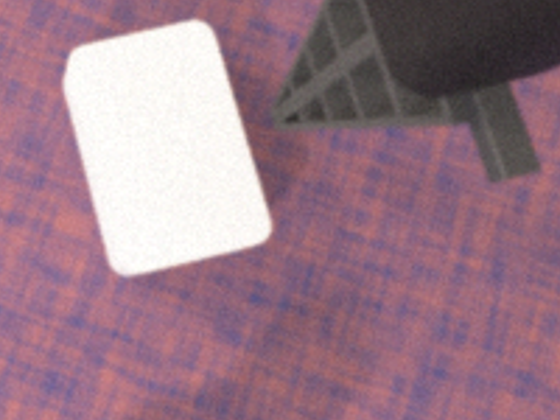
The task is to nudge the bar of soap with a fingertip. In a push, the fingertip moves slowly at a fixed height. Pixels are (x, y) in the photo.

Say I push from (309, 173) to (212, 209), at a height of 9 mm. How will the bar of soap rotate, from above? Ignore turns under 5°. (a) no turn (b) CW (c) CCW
b
